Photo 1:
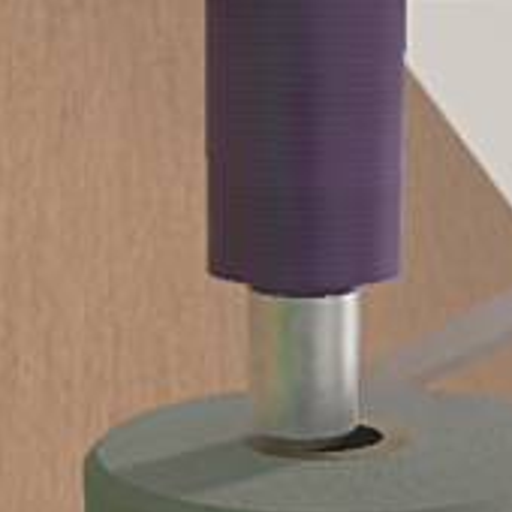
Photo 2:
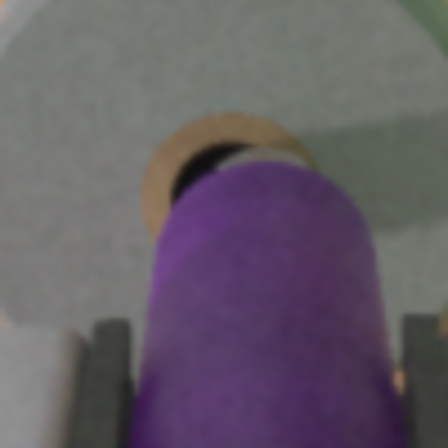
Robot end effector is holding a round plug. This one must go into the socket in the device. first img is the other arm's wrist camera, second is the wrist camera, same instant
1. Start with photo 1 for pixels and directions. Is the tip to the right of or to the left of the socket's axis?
Left
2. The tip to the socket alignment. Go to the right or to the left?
Right
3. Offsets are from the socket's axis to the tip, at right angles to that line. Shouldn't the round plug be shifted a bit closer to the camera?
No
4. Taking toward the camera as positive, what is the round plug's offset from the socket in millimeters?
1 mm
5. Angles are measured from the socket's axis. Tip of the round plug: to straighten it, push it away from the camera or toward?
Toward
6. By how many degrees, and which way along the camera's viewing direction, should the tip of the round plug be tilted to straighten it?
2° toward the camera
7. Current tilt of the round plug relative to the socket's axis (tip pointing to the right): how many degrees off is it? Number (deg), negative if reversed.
-1
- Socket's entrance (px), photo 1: x=326, y=436
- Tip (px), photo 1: x=301, y=438
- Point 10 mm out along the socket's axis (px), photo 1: x=324, y=318
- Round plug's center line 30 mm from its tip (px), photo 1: x=305, y=64
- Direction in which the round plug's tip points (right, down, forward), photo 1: [-0.01, 0.97, 0.22]
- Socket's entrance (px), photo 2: x=232, y=199
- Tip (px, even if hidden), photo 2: x=264, y=199
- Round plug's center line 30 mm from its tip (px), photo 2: x=266, y=362
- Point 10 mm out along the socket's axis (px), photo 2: x=230, y=251
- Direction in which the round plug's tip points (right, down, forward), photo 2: [-0.04, -0.24, 0.97]
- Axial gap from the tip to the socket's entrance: 0.0 cm
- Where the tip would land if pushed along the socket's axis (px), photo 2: x=264, y=197
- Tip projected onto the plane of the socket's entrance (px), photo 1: x=301, y=441
